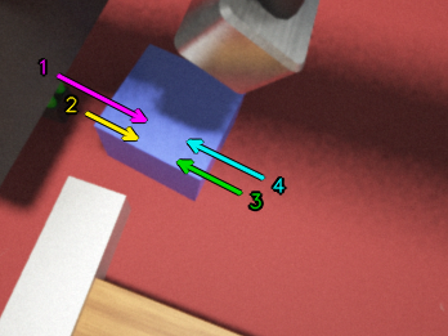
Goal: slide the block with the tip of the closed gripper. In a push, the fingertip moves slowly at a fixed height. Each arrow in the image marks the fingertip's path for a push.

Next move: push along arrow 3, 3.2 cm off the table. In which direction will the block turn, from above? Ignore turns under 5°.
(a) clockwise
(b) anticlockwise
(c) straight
a

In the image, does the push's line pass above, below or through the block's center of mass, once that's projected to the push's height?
Below it

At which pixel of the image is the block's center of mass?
(172, 123)

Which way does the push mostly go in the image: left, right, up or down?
left

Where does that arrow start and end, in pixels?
From (239, 192) to (179, 162)
